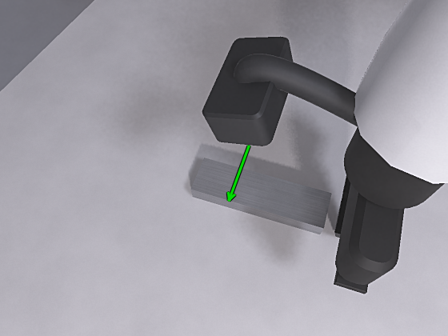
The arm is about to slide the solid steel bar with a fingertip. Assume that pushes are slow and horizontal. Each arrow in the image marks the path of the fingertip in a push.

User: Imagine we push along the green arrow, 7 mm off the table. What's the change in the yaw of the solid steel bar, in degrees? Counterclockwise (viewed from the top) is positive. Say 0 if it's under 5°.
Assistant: 34
